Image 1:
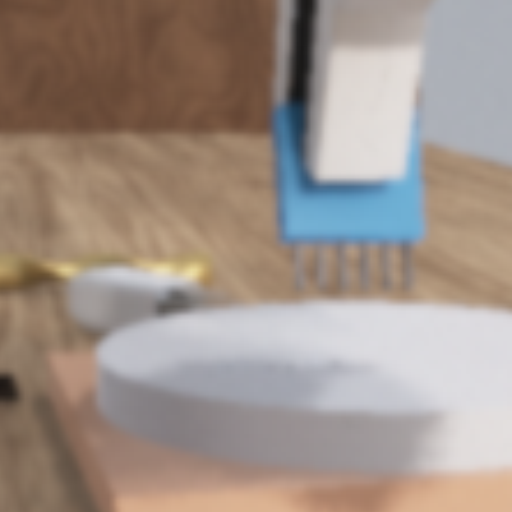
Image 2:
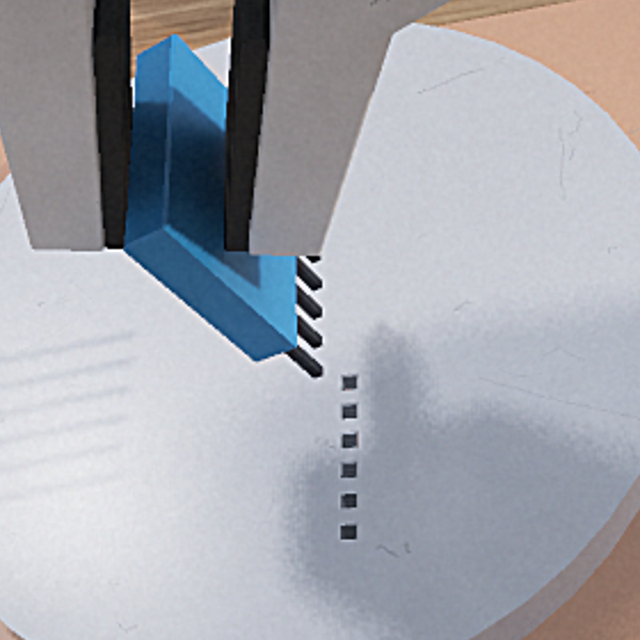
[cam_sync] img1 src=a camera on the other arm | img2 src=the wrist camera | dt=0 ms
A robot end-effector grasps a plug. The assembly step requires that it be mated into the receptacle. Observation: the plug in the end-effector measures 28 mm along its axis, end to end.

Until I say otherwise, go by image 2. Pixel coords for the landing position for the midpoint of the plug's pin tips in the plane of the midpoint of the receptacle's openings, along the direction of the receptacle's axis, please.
(337, 356)
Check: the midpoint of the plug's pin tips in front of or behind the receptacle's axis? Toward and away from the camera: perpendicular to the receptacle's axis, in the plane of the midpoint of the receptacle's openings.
Behind
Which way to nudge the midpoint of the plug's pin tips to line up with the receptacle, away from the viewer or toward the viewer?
Toward
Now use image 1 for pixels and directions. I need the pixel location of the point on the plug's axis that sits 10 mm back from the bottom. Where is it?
(350, 224)
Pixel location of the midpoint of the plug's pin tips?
(354, 289)
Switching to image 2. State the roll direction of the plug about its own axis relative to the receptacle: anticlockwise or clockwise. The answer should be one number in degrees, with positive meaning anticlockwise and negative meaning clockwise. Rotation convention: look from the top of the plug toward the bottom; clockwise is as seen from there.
2
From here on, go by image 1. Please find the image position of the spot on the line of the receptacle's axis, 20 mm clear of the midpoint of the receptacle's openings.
(280, 232)
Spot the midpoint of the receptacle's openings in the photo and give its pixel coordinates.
(279, 364)
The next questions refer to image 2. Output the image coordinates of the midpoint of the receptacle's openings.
(348, 454)
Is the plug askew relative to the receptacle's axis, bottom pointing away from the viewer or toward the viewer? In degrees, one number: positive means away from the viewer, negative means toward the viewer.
-7
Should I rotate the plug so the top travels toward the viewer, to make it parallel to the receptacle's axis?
Yes
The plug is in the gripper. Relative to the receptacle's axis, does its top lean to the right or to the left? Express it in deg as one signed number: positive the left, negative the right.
18
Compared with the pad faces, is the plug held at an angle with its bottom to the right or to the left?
Right
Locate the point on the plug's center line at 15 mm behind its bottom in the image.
(233, 218)
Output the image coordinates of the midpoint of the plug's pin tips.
(317, 299)
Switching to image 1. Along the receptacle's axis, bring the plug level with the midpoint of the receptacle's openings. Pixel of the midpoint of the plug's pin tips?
(353, 360)
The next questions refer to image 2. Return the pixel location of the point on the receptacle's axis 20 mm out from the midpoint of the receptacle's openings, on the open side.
(309, 353)
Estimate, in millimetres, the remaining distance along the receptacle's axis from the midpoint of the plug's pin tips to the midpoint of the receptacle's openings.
11.0 mm
